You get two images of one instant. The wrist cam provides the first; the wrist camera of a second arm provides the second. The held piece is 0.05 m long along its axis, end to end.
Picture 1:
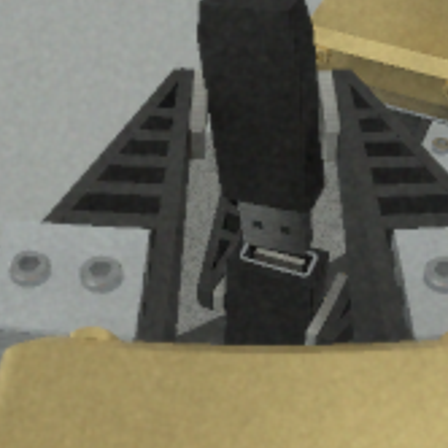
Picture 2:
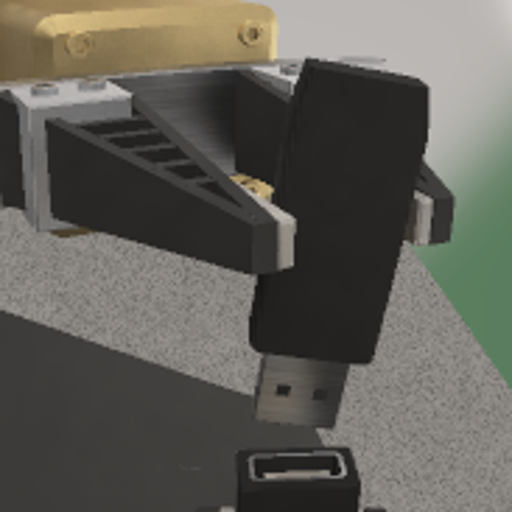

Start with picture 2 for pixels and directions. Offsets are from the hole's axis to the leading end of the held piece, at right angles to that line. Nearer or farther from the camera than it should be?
farther
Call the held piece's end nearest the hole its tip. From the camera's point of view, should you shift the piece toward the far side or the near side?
The near side
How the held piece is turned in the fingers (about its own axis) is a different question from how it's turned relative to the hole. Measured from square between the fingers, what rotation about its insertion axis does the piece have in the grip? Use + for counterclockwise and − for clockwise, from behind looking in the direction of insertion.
-24°
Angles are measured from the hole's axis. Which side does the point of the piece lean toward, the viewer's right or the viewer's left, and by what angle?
The viewer's left, 8°
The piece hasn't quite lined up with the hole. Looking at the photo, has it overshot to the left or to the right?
It has overshot to the left.
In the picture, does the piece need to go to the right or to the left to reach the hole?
It needs to go to the right.
